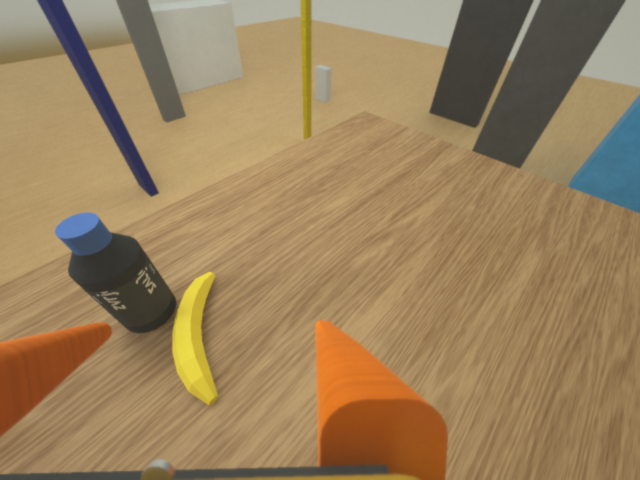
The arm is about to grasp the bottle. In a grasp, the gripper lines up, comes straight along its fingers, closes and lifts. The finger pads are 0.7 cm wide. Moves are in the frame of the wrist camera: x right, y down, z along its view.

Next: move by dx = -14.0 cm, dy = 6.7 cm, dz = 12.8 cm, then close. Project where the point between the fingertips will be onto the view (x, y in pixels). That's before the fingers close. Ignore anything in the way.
[112, 357]

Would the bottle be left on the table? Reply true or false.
true

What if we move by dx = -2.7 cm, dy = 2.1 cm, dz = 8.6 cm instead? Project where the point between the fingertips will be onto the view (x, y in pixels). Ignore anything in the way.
[221, 320]

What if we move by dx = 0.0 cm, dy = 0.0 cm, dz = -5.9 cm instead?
[113, 414]
